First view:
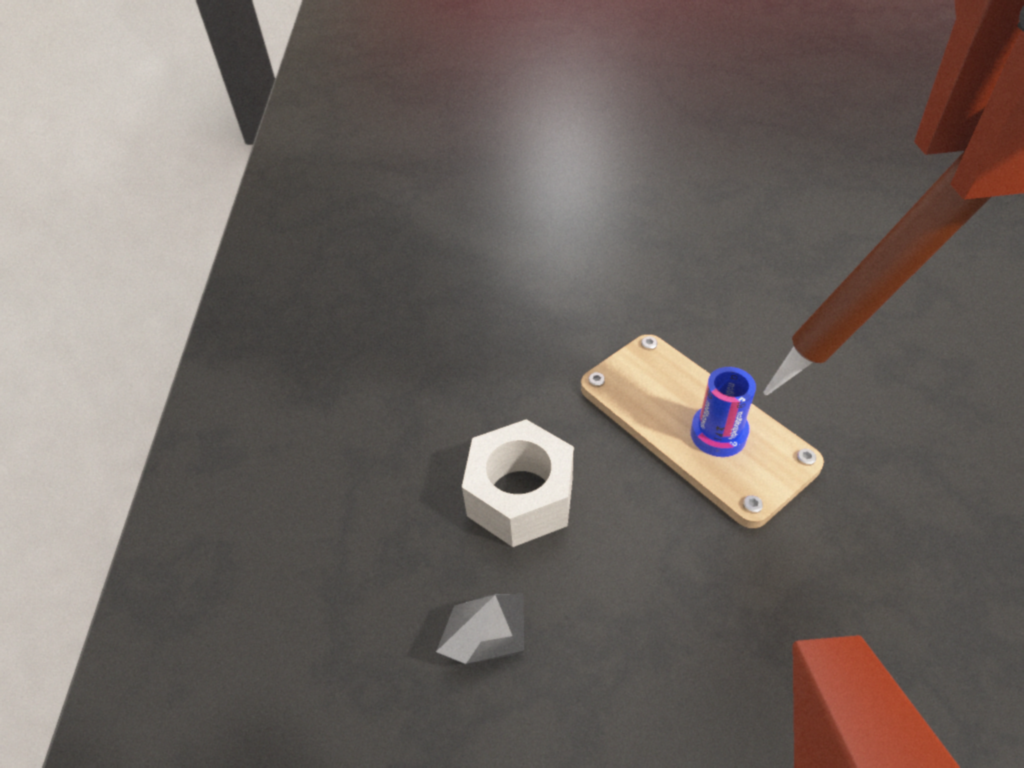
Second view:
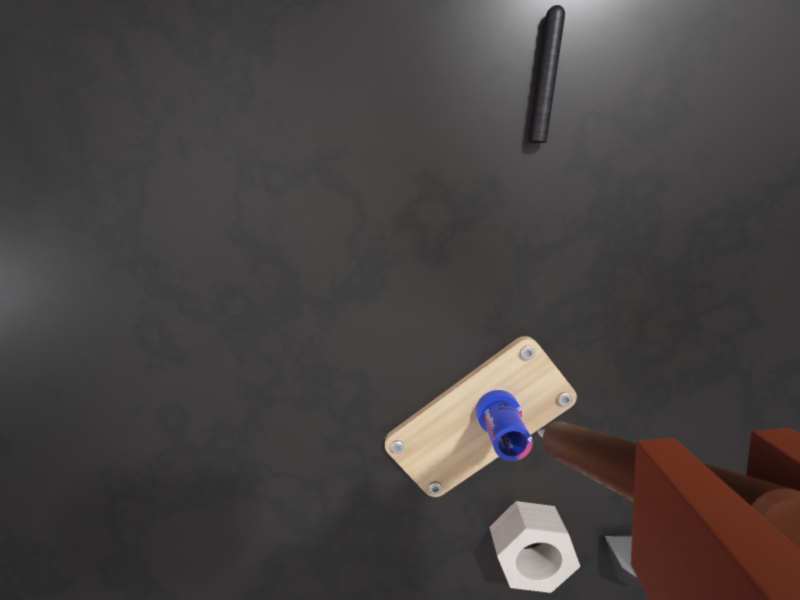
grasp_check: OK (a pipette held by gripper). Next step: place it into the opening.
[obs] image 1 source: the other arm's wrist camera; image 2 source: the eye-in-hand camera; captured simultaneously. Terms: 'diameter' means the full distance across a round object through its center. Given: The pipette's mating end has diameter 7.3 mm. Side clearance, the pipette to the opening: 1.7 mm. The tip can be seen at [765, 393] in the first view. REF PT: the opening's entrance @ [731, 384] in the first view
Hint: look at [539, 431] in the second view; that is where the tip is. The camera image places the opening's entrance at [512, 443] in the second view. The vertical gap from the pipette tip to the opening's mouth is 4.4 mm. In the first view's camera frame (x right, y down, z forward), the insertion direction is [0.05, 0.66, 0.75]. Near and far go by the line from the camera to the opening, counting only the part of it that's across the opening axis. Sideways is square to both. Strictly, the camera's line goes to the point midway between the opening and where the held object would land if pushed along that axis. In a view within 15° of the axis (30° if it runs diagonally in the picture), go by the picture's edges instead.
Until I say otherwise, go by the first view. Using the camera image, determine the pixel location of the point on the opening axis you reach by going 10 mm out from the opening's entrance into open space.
[737, 362]
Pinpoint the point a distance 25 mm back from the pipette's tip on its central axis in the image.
[819, 337]
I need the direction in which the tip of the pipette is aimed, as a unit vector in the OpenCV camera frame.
[-0.36, 0.62, 0.69]
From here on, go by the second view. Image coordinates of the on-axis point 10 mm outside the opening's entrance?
[520, 460]
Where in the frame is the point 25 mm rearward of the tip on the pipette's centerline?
[566, 442]
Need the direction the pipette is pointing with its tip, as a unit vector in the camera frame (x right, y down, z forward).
[0.02, 0.16, 0.99]
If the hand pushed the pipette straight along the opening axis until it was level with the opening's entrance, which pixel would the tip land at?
[535, 425]
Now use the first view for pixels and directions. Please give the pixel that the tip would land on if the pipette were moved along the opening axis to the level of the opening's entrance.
[762, 402]
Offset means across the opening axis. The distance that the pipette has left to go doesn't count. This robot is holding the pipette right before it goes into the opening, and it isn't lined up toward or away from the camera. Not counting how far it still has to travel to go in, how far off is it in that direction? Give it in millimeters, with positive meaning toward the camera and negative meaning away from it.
+4.1 mm
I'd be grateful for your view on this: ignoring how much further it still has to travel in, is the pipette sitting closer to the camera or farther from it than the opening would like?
closer
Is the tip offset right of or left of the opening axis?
Right
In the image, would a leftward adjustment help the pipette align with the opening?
Yes
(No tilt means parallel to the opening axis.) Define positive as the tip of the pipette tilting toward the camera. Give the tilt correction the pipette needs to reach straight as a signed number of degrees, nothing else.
-11
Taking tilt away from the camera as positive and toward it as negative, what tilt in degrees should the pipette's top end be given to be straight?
-11°
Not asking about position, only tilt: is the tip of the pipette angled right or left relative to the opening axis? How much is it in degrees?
22 degrees left
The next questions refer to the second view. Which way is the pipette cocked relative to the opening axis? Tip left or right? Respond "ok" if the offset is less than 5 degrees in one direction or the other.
Left
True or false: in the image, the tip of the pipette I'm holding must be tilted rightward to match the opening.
True
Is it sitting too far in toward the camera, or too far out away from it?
Too far in toward the camera
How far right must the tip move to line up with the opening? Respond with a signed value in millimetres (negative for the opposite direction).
-10.5
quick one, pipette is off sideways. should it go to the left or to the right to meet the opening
to the left
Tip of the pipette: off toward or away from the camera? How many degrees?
Away, 22°
